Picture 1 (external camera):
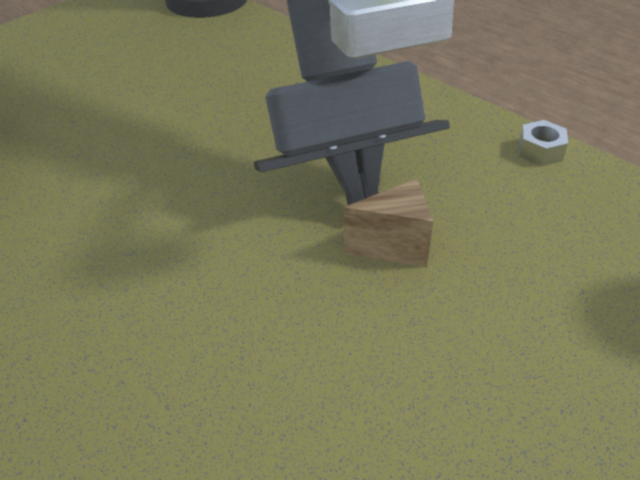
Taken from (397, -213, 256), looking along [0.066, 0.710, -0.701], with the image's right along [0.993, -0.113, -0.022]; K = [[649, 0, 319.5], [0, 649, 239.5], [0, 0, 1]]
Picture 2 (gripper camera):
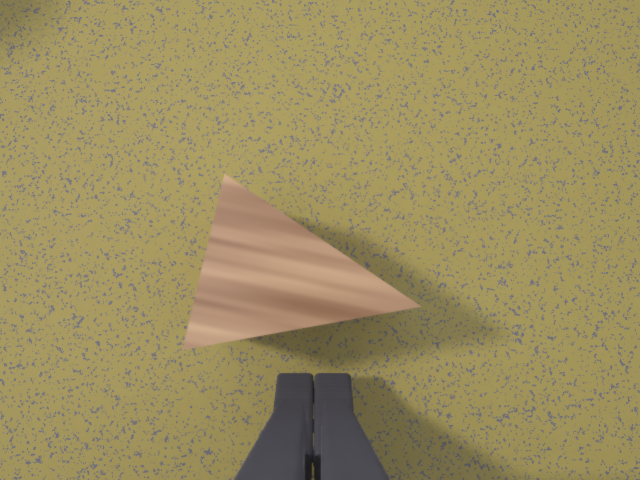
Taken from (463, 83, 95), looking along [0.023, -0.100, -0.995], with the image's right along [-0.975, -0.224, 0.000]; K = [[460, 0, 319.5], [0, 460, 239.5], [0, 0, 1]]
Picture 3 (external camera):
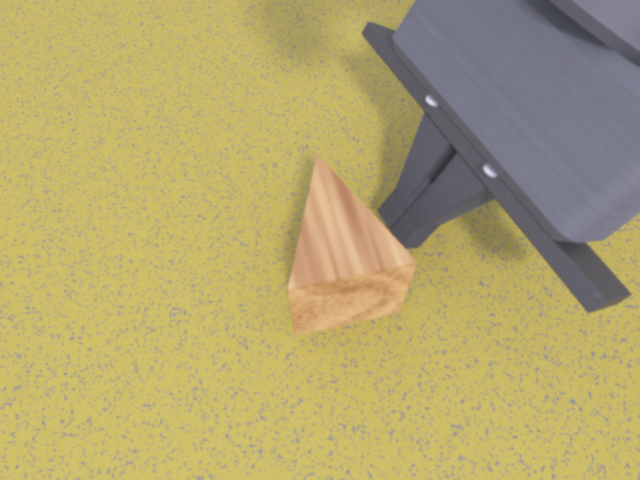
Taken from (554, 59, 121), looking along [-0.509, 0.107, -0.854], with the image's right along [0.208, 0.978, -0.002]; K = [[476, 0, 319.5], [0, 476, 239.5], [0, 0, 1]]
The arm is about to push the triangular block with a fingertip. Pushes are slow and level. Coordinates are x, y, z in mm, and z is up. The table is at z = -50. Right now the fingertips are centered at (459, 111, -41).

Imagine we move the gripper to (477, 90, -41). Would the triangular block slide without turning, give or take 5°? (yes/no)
no
